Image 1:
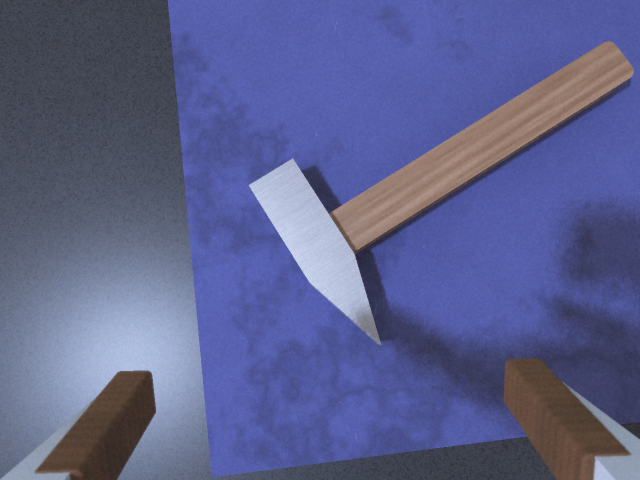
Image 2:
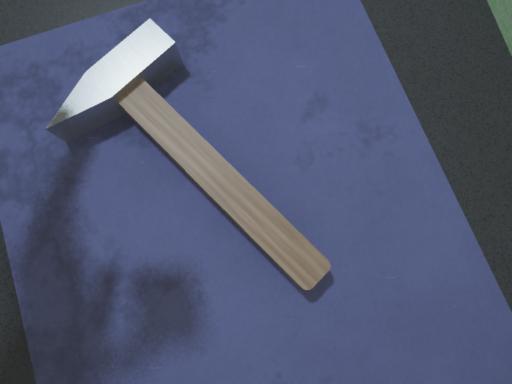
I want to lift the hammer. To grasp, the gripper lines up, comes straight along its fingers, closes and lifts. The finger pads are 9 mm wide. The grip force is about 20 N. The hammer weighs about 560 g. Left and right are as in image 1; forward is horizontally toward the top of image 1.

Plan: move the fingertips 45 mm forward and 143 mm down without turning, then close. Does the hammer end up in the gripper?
No
